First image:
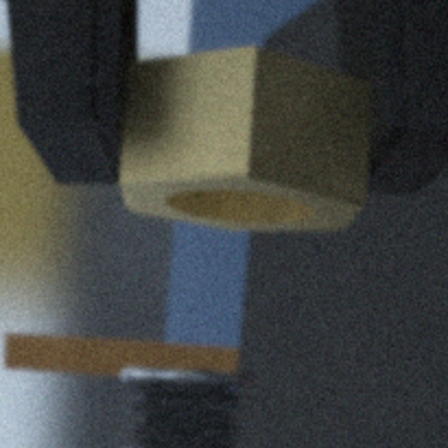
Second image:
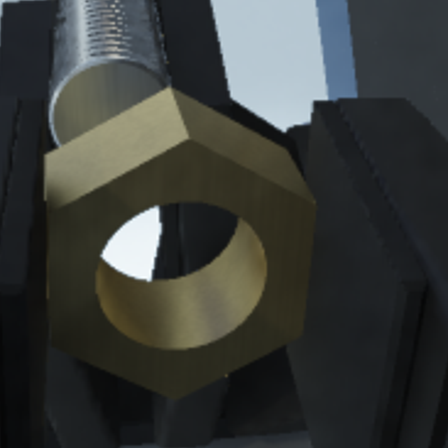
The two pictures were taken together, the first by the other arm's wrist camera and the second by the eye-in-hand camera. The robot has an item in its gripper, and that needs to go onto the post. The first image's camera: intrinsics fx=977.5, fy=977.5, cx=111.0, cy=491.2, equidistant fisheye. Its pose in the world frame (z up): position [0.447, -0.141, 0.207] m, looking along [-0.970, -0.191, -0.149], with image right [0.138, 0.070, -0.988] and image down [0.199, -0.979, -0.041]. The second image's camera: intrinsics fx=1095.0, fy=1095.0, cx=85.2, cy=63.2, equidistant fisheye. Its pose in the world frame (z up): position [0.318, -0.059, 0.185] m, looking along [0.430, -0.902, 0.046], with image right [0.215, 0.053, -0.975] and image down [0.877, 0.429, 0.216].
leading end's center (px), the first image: (239, 207)
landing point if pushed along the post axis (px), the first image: (237, 371)
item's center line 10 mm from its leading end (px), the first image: (247, 94)
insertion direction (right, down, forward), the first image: [-0.02, 0.99, 0.10]
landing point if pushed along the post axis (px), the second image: (155, 143)
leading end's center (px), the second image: (164, 214)
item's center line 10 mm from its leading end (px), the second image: (181, 276)
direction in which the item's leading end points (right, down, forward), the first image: [-0.09, 0.99, 0.09]
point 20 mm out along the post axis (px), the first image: (192, 140)
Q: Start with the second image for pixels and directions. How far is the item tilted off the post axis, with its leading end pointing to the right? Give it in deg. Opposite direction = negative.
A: -4
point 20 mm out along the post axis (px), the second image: (117, 225)
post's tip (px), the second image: (112, 118)
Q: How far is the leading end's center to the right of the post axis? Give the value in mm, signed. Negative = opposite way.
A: +3.7
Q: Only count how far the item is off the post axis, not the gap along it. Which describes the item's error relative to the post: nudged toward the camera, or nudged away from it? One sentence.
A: It's nudged away from the camera.
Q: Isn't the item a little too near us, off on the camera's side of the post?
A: No
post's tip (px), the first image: (188, 370)
